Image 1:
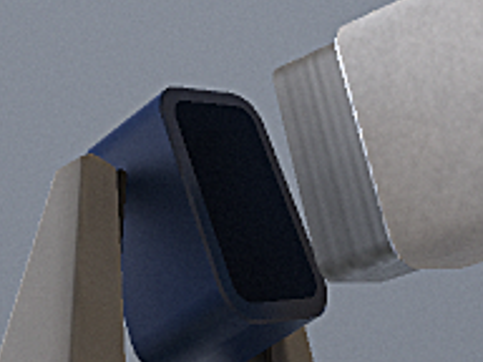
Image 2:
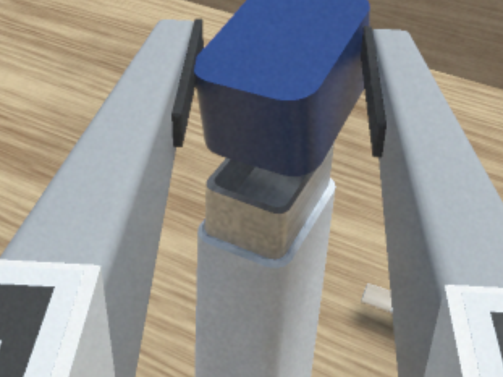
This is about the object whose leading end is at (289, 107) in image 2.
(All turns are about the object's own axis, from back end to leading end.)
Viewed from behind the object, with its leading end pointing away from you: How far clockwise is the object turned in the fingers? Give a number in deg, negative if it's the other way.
+23

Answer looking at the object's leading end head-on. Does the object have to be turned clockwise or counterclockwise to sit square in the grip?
Clockwise
